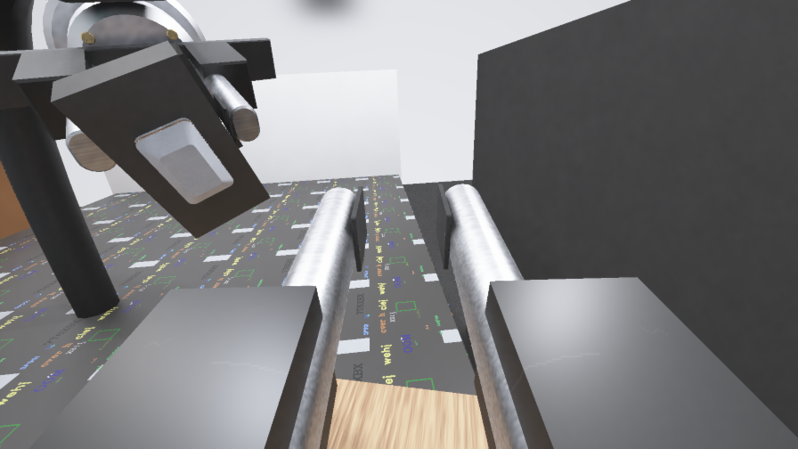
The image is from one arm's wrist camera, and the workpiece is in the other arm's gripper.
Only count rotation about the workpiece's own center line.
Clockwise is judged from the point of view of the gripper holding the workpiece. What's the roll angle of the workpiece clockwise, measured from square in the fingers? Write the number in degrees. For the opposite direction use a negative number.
16
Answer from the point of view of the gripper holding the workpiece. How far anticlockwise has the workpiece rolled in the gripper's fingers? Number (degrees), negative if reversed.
-16
